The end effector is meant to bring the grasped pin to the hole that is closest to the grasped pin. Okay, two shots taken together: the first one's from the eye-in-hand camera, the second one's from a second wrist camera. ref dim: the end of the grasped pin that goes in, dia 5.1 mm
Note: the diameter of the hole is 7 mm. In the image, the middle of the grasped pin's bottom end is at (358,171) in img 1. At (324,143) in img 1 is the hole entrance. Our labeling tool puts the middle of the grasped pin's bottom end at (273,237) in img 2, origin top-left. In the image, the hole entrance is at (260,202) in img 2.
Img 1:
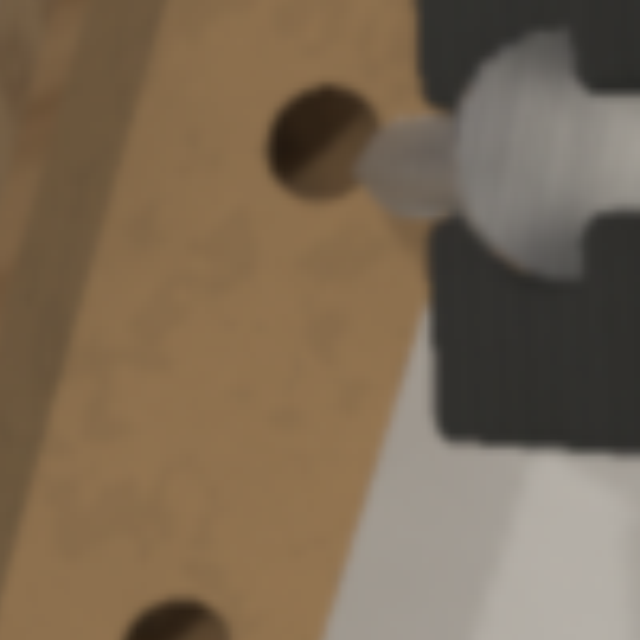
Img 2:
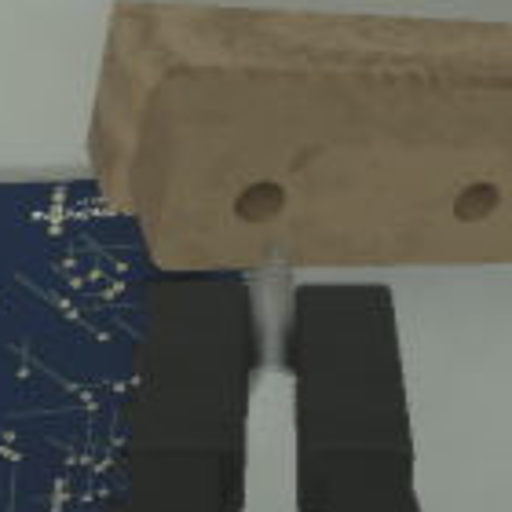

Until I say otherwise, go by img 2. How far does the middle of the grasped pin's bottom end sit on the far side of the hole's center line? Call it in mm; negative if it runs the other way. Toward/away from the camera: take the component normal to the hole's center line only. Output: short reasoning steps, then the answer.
Img 2: tip at (273,237), hole at (260,202)
Img 1: tip at (358,171), hole at (324,143)
Let g be the gap along the axis, d the offset away from img 2's camera, and s the offset to the right in img 2
s ≈ -0.3 mm
In img 2 it looks 4.6 mm out along the axis: 0.69 g + 0.72 d = 4.6
In img 1 it looks 2.4 mm out along the axis: 0.42 g - 0.49 d + 0.76 s = 2.4
Solving: g = 6.5 mm, d = 0.2 mm
So: 0.2
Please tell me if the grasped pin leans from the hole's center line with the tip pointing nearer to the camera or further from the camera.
further
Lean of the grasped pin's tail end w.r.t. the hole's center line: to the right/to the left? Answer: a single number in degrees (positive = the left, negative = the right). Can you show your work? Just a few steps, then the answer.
Tip at (273,237)
20 mm back along its center line: (272,353)
If it were straight, that would be at (324,350)
The difference has a component of 48.7 px to the left
At about 8.66 px/mm, that's 48.7 / 8.66 = 5.6 mm
Its tail end leans asin(5.6 / 20) = 16° that way, so its tip points to the right
So: 16
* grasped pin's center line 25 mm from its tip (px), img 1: (546,156)
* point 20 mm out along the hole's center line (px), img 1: (451,249)
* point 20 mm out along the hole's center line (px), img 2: (308,309)
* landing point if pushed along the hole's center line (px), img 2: (258,204)
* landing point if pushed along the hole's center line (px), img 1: (320,140)
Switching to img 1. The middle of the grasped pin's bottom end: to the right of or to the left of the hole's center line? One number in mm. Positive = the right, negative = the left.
-0.2
